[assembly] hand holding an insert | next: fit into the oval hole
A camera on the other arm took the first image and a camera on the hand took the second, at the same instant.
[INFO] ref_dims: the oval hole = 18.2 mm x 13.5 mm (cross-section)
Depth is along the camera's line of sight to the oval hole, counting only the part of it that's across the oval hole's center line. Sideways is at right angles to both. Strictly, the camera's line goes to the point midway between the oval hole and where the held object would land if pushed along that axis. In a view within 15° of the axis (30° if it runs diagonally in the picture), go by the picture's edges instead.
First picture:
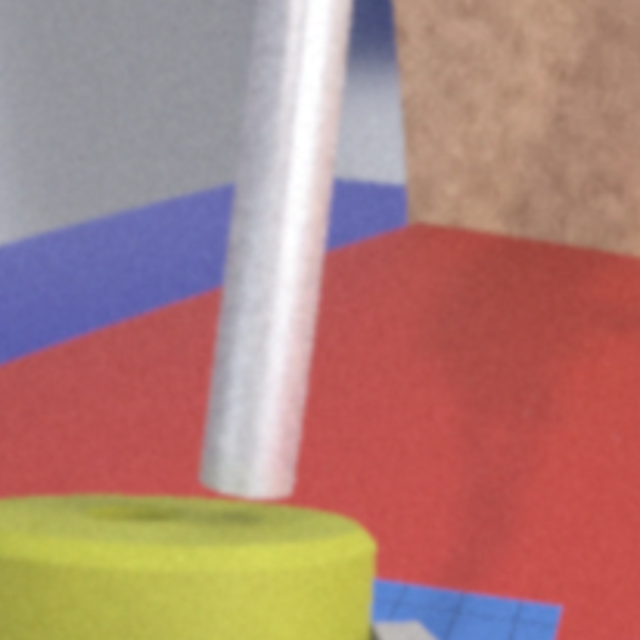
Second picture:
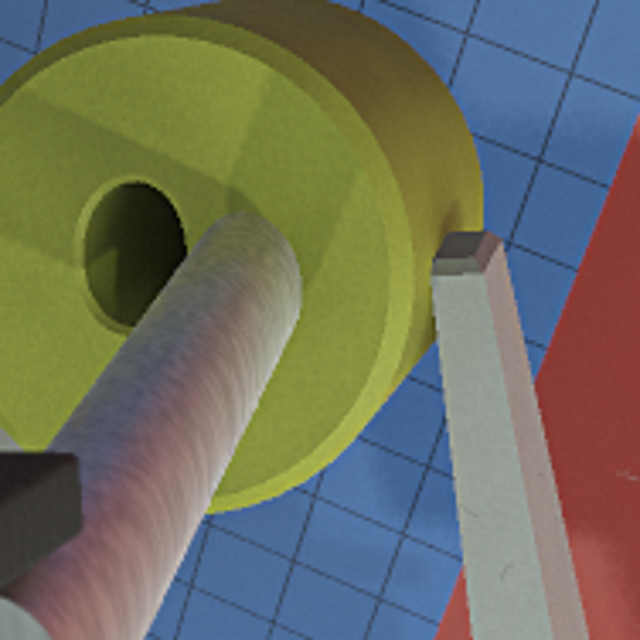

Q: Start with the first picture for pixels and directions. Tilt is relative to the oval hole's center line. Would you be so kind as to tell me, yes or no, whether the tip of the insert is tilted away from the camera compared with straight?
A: Yes

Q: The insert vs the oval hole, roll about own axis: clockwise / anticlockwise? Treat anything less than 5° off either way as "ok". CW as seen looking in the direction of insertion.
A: Anticlockwise

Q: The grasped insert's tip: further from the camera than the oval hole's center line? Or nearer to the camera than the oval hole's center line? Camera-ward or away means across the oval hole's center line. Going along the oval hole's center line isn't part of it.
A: Nearer

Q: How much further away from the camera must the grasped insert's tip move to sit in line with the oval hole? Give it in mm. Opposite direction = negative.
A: 3.7

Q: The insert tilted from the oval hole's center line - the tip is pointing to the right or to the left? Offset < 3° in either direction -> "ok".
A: Left

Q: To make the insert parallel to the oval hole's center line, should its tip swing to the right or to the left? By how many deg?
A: Right, 5°

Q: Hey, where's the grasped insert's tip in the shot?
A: [245, 484]

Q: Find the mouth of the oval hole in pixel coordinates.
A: [134, 513]

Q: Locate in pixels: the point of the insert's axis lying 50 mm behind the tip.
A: [290, 130]

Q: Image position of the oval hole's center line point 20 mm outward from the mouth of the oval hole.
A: [138, 375]

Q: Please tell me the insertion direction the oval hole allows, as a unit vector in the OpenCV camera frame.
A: [-0.04, 1.00, 0.02]

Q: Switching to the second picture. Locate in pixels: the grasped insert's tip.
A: [246, 284]

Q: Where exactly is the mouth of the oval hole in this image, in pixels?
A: [131, 255]

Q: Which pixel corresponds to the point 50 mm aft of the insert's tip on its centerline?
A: [154, 438]

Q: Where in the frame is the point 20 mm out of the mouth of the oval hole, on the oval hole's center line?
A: [74, 286]

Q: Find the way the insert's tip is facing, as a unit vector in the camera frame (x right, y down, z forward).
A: [0.16, -0.12, 0.98]

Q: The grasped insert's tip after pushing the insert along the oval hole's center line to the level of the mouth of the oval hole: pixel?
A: [257, 276]

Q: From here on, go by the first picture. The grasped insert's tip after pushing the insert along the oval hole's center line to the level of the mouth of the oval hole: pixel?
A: [243, 520]
